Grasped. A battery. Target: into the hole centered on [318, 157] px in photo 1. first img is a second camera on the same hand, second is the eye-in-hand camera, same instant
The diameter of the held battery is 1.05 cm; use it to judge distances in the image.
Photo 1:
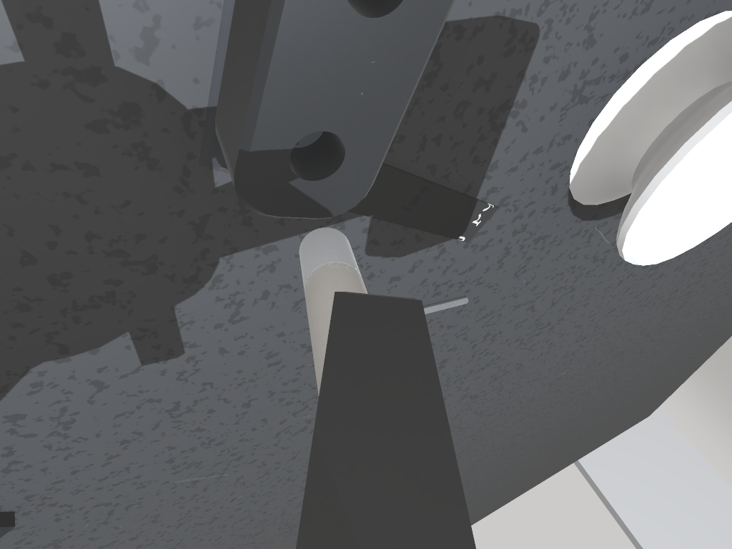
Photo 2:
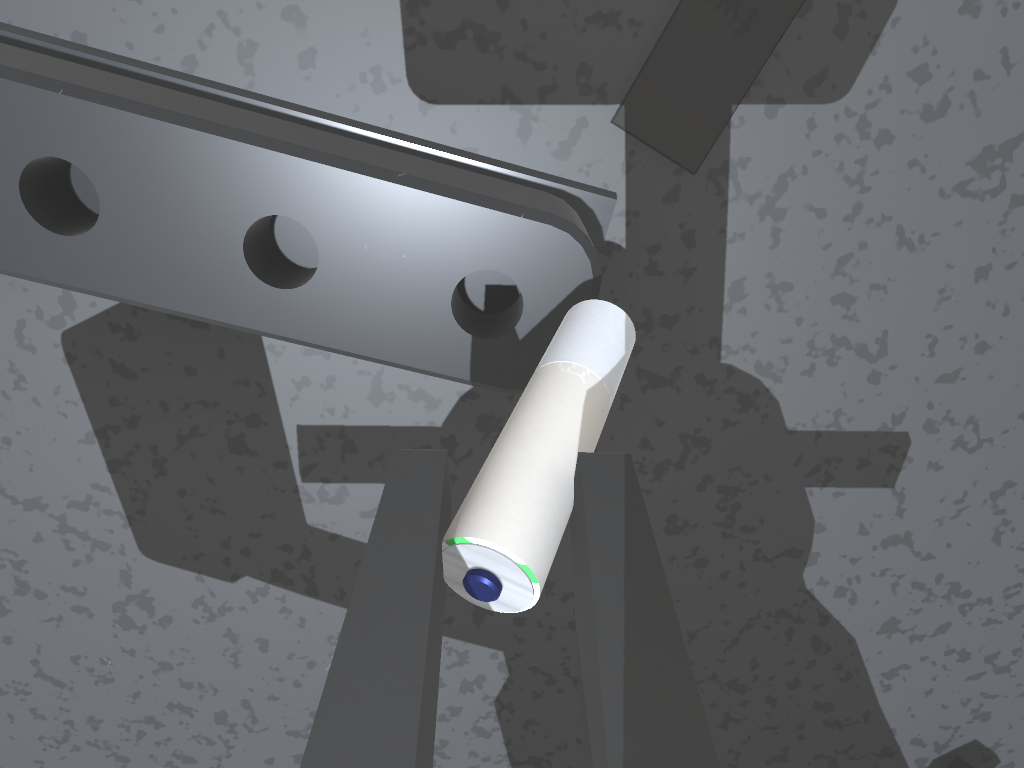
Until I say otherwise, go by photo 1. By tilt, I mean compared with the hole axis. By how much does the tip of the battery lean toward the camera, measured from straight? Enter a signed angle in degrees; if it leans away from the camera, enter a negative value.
-23.4°
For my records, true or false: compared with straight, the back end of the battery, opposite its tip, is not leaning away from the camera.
True
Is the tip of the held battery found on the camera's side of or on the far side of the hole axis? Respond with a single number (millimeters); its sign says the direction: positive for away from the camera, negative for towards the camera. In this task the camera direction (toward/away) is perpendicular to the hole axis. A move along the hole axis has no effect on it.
+14.6
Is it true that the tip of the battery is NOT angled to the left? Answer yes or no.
yes
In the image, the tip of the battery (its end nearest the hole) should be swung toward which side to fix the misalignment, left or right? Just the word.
left
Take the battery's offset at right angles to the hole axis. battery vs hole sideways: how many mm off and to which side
7.0 mm, left
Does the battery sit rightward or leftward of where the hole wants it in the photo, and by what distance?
Leftward, 7.0 mm
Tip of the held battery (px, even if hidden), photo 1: (324,250)
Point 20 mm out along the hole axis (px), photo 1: (355,226)
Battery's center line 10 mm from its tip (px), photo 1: (330,273)
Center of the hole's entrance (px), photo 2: (487,304)
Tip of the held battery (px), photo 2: (599,330)
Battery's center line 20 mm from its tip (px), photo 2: (558,418)
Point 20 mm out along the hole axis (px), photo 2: (482,355)
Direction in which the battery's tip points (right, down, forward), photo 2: [0.34, -0.58, 0.74]
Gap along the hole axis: 9.3 mm
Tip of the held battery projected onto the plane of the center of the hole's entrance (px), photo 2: (592,309)
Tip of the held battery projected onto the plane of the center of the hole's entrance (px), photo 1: (311,220)
